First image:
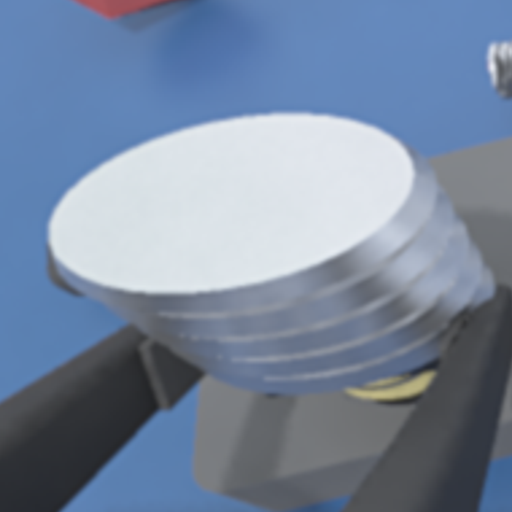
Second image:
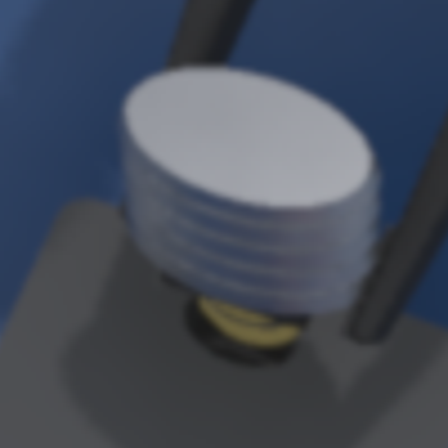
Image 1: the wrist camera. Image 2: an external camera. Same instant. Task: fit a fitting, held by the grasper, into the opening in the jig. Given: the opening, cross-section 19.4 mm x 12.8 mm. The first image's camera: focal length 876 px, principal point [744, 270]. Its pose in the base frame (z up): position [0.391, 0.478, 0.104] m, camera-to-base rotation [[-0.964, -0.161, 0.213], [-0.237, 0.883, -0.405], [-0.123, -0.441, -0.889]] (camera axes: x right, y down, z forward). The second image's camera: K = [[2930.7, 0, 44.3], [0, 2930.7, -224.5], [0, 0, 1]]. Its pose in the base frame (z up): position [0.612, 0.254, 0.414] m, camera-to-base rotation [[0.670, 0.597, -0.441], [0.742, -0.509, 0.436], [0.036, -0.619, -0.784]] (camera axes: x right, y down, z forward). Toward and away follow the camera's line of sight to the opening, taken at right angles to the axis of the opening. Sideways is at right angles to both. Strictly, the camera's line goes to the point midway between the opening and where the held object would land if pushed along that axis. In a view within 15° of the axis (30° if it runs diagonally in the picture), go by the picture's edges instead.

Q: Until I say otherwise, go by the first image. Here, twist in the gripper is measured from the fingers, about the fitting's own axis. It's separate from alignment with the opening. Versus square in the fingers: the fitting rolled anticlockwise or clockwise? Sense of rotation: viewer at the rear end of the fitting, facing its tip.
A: anticlockwise
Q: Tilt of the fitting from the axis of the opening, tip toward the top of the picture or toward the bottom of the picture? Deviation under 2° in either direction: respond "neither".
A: down
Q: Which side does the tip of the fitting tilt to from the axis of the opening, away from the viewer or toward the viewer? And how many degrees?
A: away, 5°
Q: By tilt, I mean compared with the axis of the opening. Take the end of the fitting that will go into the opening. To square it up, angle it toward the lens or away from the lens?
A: Toward the lens
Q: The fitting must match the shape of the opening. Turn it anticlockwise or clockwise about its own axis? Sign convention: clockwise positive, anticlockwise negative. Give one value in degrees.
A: -2
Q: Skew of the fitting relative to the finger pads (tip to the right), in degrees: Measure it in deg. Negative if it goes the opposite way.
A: 0
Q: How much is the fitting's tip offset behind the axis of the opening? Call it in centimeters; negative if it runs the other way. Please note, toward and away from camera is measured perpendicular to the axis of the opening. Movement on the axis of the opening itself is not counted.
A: 0.0
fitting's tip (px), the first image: [400, 368]
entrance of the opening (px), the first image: [418, 366]
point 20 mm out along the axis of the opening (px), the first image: [356, 319]
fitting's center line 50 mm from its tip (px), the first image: [246, 210]
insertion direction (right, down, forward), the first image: [0.12, 0.44, 0.89]
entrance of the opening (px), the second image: [240, 328]
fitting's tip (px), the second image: [254, 315]
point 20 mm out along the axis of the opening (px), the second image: [251, 269]
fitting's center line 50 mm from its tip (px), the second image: [247, 145]
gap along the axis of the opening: 0.3 cm
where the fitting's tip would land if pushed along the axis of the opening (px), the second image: [252, 325]
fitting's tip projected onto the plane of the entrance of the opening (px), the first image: [409, 375]
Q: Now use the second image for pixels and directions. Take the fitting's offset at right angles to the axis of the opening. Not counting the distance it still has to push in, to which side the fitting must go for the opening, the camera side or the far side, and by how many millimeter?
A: To the camera side, 1 mm.
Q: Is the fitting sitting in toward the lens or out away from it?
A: out
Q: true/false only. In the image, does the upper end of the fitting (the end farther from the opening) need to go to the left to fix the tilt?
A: false
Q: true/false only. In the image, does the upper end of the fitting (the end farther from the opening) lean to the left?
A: true
